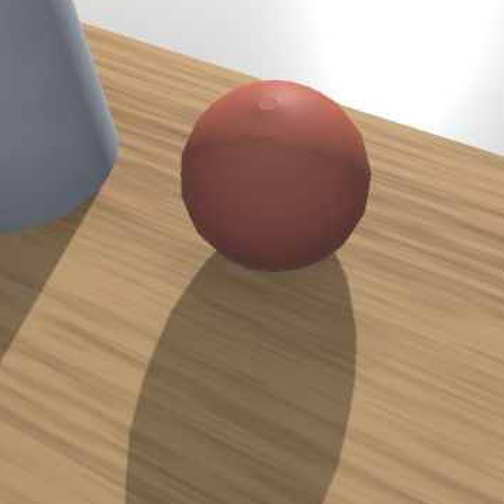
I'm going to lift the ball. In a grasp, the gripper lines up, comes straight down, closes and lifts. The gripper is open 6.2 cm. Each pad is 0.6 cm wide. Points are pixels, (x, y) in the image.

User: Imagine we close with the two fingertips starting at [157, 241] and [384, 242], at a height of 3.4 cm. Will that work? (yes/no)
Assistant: no
